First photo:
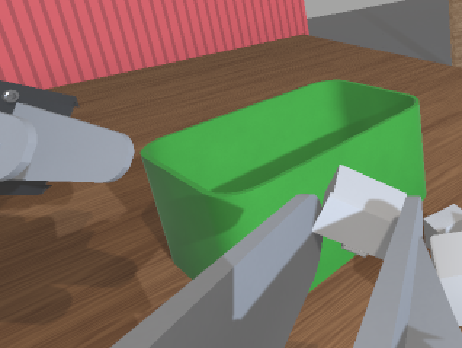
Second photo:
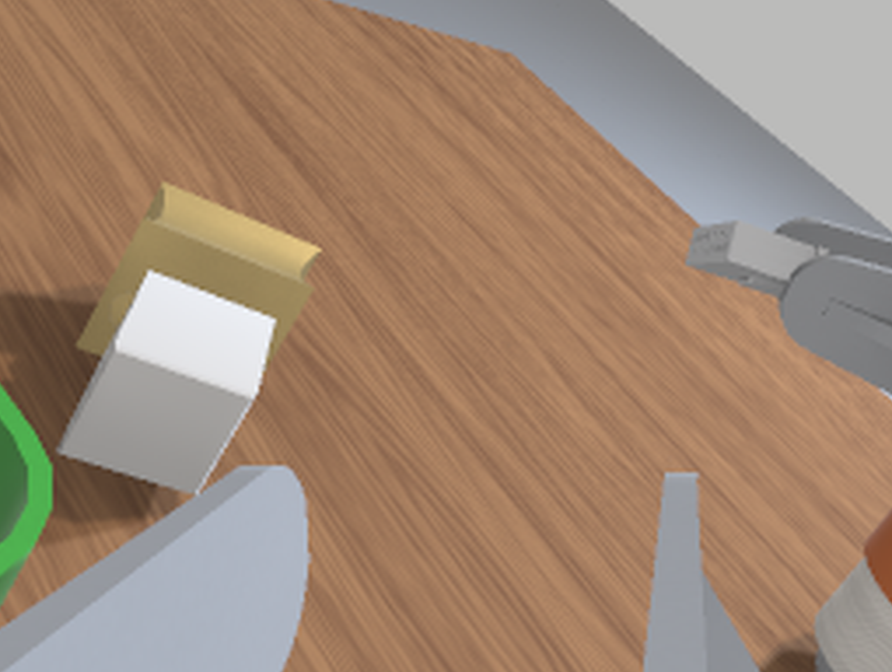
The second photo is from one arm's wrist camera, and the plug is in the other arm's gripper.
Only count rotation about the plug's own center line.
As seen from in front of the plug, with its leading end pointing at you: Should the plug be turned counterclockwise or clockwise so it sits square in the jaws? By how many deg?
28 deg clockwise
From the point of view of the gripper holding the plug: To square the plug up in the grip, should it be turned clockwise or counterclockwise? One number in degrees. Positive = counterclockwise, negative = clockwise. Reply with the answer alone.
28
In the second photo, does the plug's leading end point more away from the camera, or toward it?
toward
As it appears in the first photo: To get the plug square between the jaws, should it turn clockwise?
no
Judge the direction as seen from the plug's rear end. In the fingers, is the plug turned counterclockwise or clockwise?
clockwise
